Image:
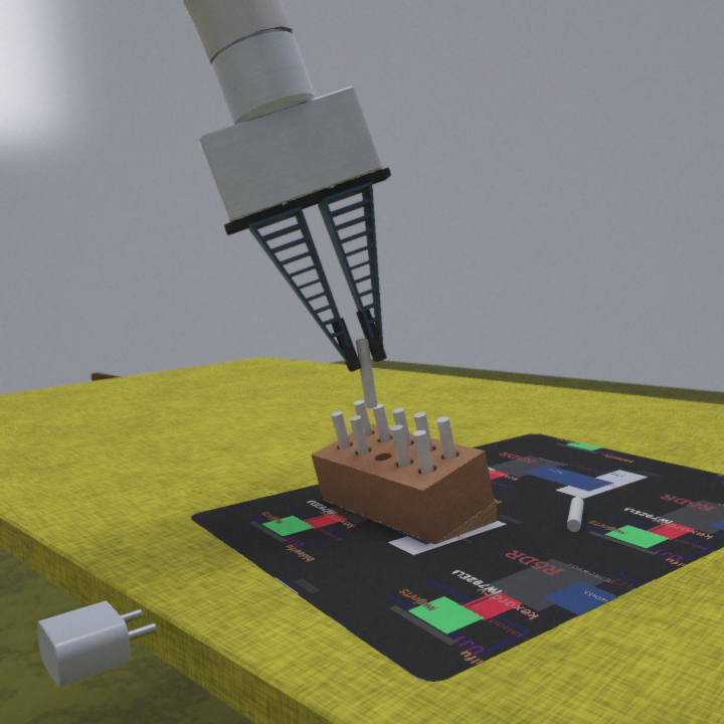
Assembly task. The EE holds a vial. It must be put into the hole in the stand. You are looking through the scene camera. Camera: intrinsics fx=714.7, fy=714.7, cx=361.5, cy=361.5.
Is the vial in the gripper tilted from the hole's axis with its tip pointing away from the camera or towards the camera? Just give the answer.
Towards

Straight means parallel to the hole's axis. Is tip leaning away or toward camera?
toward

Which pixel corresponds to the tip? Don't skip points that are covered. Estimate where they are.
[371, 406]

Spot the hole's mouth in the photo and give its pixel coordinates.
[383, 456]

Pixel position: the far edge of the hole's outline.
[382, 453]

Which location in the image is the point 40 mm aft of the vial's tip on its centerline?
[363, 352]

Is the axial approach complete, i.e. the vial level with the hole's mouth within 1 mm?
No

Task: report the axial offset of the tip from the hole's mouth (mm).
39.9 mm

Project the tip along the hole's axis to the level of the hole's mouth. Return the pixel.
[383, 456]

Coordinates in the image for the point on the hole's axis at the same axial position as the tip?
[371, 406]

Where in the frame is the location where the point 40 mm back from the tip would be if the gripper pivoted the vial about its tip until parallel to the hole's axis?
[359, 354]
